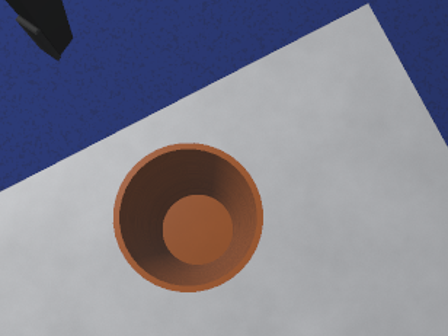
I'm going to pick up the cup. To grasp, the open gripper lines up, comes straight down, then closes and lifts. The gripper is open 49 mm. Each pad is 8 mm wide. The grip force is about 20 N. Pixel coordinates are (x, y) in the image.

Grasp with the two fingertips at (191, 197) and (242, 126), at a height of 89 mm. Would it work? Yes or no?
No
